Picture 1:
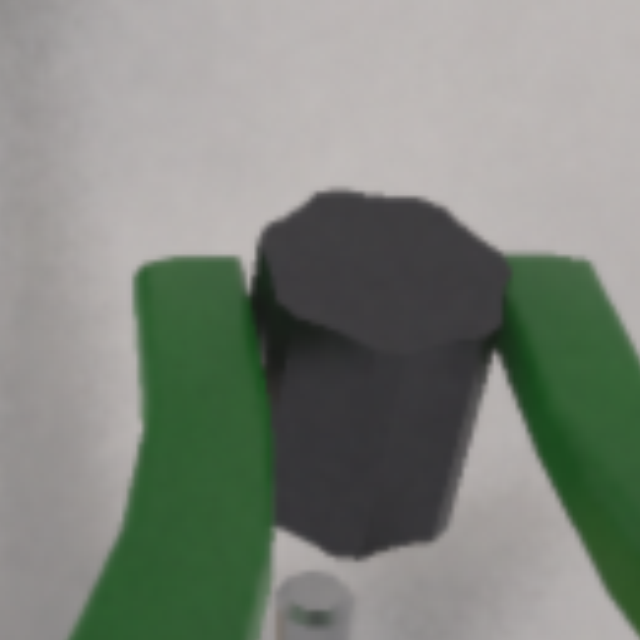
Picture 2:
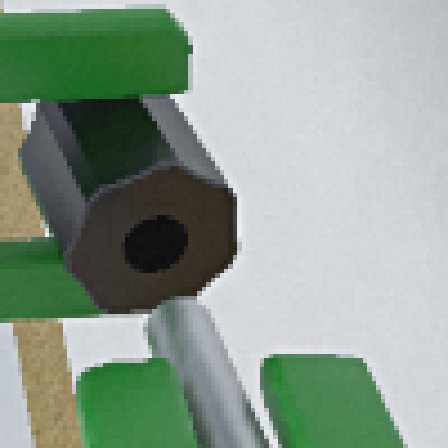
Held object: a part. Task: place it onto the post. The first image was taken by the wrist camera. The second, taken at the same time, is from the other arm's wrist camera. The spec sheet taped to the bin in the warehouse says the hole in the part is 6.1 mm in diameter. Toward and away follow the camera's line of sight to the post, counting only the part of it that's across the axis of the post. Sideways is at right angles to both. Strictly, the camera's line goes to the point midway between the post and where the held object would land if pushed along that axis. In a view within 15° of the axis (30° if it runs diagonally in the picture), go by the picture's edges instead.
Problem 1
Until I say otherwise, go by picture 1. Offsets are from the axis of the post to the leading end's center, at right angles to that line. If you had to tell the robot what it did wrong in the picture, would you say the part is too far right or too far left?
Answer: I'd say it's too far right.
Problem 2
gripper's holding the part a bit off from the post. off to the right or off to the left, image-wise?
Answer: to the right
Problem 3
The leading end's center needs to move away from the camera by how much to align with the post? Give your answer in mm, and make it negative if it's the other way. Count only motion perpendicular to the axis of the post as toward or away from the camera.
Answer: -1
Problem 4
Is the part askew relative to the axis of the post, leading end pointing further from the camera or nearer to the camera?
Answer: further
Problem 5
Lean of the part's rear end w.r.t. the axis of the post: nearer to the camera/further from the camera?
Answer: nearer
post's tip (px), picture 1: (315, 590)
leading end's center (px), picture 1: (342, 471)
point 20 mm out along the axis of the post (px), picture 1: (321, 372)
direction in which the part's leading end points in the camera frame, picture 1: [-0.06, 0.83, 0.56]
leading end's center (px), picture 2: (155, 244)
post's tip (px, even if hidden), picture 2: (176, 323)
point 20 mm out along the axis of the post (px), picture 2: (133, 217)
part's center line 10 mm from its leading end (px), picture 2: (125, 188)
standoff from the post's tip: 11 mm
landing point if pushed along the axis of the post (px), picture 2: (181, 304)
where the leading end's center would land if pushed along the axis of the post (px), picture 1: (337, 586)
